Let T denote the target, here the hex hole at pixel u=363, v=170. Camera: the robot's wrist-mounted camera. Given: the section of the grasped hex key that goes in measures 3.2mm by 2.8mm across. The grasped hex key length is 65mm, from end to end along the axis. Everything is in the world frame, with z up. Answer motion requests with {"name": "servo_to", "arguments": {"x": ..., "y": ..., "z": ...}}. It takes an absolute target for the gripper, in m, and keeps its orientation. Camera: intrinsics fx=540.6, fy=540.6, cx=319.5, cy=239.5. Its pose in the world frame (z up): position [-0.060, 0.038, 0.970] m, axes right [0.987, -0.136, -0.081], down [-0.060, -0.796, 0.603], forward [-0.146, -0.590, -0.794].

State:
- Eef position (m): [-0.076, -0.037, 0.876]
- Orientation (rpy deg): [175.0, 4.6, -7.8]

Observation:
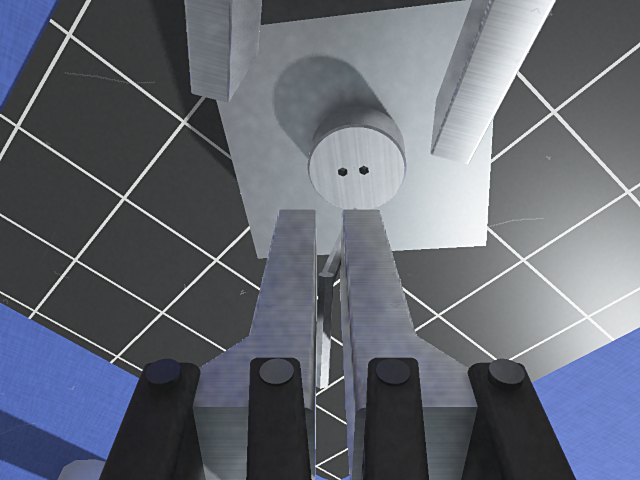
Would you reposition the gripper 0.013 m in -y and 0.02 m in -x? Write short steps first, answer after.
Now at [-0.076, -0.037, 0.876]
Move by [-0.020, -0.013, 0.000]
x: -0.076 - 0.020 = -0.096
y: -0.037 - 0.013 = -0.050
z: 0.876 + 0.000 = 0.876
Final answer: {"name": "servo_to", "arguments": {"x": -0.096, "y": -0.050, "z": 0.876}}
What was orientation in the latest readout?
[175.0, 4.6, -7.8]
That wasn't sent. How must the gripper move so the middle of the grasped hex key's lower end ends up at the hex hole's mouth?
{"name": "servo_to", "arguments": {"x": -0.073, "y": -0.035, "z": 0.854}}
